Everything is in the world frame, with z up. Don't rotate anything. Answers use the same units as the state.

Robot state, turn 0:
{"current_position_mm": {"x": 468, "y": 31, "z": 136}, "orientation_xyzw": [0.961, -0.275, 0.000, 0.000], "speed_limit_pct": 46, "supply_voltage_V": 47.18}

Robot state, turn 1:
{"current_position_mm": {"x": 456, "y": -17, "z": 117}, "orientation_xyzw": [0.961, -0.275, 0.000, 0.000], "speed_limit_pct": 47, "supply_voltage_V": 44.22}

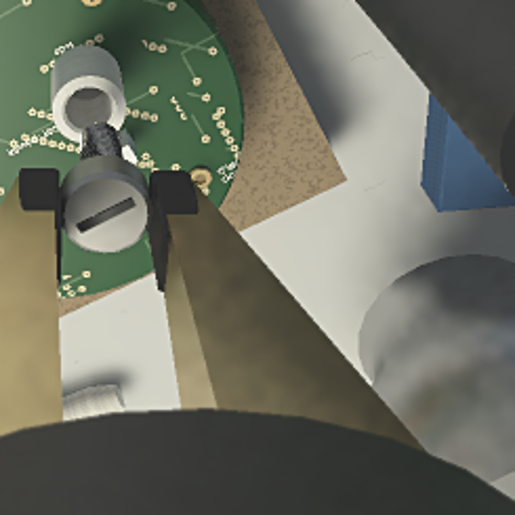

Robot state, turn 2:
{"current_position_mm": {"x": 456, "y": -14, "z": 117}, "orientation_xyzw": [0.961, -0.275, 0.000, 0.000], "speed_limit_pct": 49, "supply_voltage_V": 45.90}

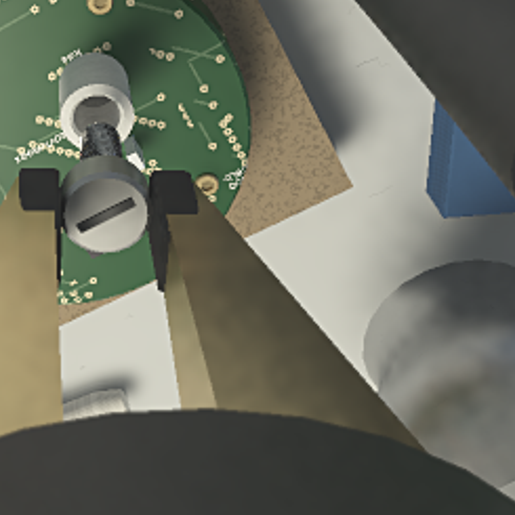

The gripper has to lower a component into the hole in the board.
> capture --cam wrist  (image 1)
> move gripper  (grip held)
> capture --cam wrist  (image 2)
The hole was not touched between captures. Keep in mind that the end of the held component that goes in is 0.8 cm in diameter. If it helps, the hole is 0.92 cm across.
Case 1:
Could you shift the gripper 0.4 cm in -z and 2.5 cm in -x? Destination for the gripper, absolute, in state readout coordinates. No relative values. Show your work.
Now at {"x": 456, "y": -14, "z": 117}
Move by {"x": -25, "y": 0, "z": -4}
x: 456 - 25 = 431
y: -14 + 0 = -14
z: 117 - 4 = 113
=> {"x": 431, "y": -14, "z": 113}
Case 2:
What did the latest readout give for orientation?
[0.961, -0.275, 0.000, 0.000]
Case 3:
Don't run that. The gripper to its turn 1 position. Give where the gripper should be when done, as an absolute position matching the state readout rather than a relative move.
{"x": 456, "y": -17, "z": 117}
